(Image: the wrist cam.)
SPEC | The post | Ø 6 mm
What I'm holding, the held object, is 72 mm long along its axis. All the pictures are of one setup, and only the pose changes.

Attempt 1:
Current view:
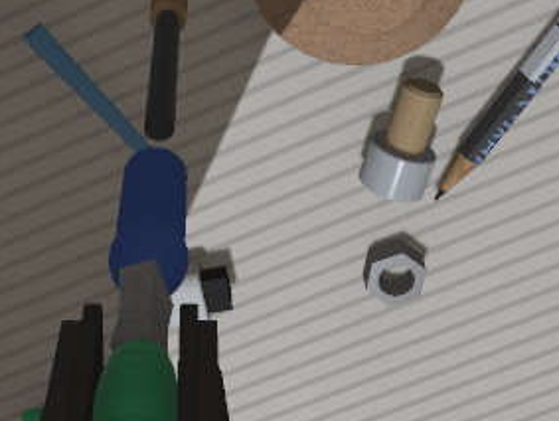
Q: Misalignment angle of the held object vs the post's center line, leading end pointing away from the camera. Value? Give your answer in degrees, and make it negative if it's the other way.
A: 0

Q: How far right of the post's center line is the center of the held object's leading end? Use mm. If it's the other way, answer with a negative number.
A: 0.0
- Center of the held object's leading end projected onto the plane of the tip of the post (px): (159, 130)

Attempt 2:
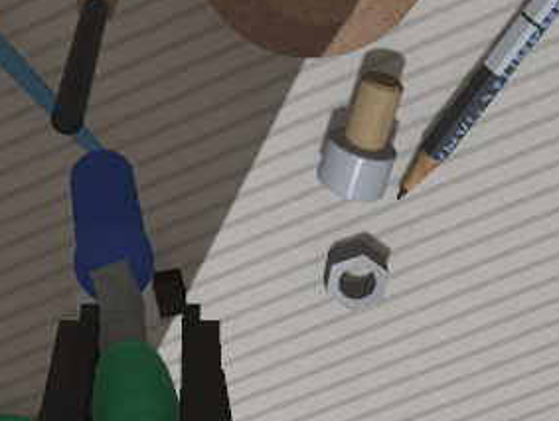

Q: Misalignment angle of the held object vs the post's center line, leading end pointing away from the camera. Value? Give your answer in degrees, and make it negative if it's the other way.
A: +2

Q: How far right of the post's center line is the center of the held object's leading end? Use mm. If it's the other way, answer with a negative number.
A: +8.1
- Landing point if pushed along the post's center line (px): (103, 167)

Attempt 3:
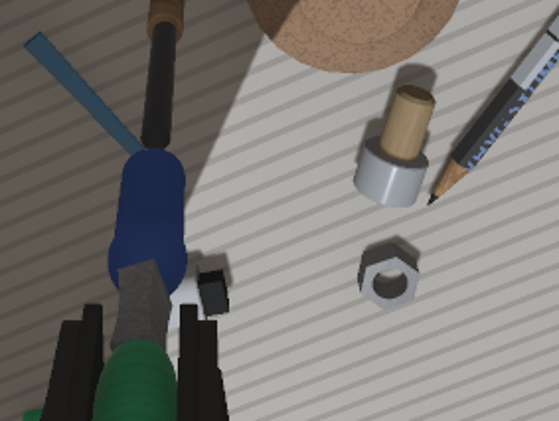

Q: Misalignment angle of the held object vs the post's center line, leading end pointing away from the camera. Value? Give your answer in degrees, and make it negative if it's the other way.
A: 0

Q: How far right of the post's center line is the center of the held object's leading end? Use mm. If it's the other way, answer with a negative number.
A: +0.2
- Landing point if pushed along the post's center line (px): (158, 117)

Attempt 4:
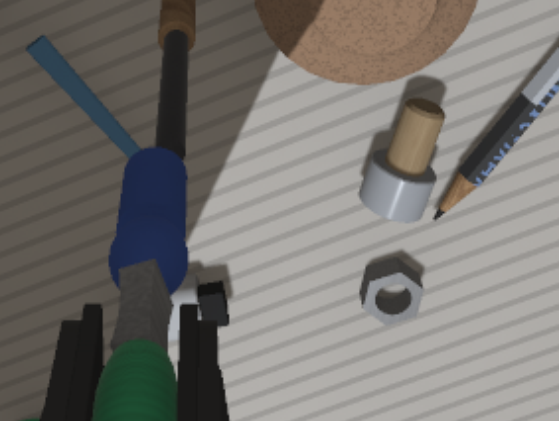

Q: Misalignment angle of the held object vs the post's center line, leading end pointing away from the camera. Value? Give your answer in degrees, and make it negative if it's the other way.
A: 0

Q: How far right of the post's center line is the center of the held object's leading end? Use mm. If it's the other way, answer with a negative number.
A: -2.4
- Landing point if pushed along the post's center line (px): (158, 135)

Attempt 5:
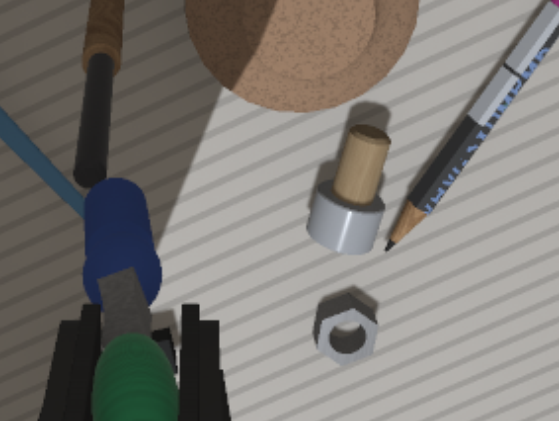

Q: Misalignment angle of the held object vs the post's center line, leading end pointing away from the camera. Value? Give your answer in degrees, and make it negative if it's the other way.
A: +4

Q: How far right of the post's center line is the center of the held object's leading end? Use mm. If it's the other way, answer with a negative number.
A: +4.9
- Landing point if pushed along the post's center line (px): (115, 201)

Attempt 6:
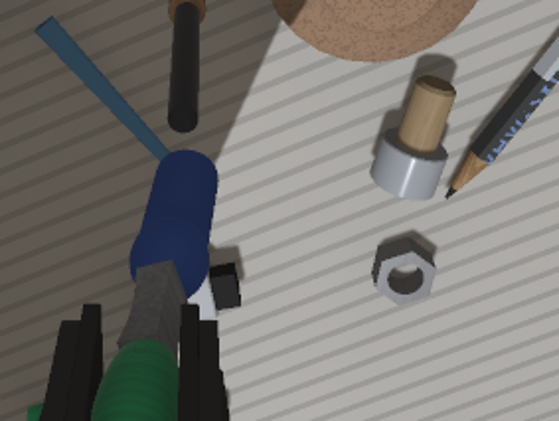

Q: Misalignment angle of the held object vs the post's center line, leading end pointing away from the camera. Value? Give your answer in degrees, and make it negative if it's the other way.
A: 0

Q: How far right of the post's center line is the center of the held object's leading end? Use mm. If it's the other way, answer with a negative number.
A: +1.1
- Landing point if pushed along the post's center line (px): (188, 134)

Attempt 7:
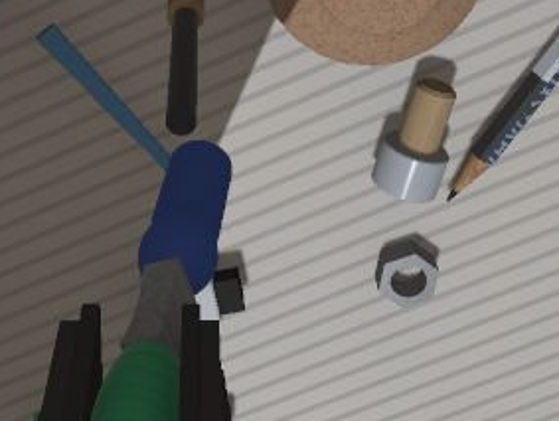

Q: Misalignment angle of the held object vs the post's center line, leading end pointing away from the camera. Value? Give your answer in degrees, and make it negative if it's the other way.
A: -3

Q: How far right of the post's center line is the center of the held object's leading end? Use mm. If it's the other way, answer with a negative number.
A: +3.8
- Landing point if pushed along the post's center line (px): (201, 121)
